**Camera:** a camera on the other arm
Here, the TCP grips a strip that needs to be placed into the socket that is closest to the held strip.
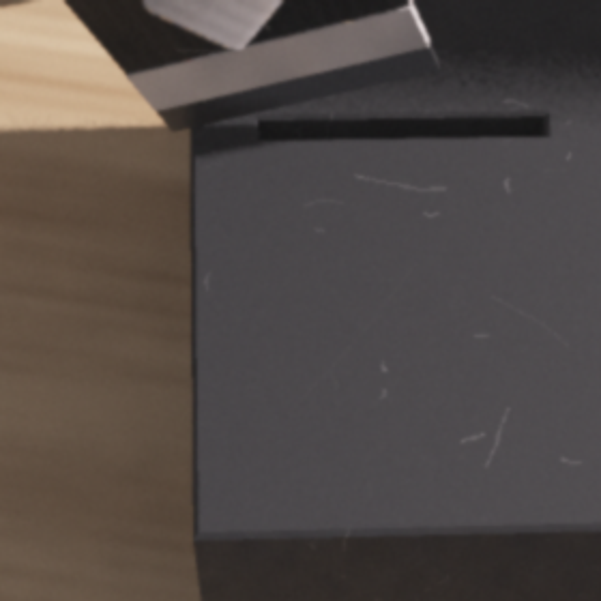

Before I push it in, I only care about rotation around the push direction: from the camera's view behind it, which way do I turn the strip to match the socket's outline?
Clockwise

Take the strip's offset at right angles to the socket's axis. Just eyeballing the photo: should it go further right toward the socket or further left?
It should go further right.

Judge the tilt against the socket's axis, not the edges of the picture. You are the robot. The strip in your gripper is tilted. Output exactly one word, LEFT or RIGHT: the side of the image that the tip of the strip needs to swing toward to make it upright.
LEFT

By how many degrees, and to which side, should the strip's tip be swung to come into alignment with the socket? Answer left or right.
16 degrees, left

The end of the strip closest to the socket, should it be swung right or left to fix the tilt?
It should be swung left.

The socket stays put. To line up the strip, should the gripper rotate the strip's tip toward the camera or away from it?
Rotate the tip 12° toward the camera.

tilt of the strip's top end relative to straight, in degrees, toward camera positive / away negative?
+12°
